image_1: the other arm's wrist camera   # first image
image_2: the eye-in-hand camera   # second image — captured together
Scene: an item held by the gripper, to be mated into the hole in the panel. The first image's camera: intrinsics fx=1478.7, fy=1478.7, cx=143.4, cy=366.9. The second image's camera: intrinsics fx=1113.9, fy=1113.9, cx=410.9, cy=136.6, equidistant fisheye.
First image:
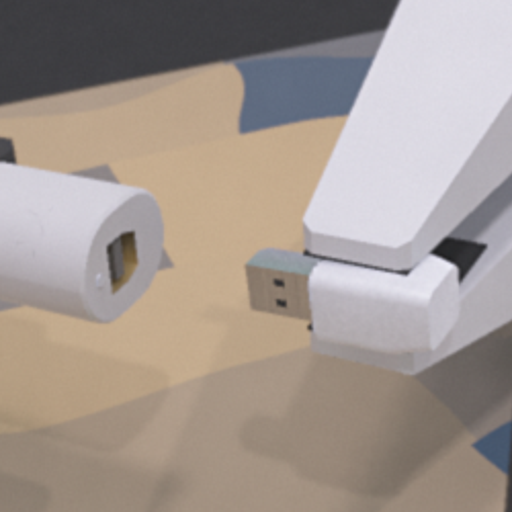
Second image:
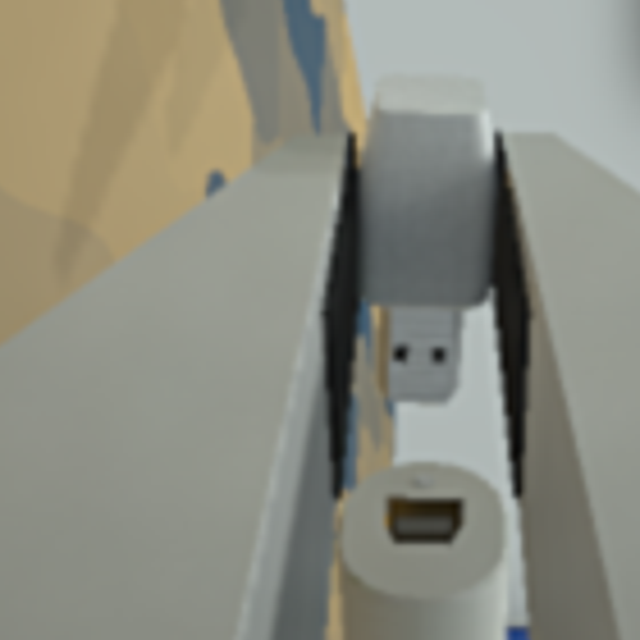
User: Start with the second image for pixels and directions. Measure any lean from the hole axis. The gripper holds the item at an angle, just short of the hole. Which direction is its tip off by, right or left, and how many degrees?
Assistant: Left, 3 degrees

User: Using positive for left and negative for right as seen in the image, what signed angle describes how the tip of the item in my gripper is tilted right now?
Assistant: 3°

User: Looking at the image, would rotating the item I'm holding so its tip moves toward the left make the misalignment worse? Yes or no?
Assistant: Yes

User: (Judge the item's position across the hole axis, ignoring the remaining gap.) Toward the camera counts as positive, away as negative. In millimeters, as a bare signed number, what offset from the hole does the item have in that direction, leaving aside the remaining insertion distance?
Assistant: 4.1

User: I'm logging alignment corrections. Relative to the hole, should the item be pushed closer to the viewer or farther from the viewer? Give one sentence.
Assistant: It should be pushed farther from the viewer.
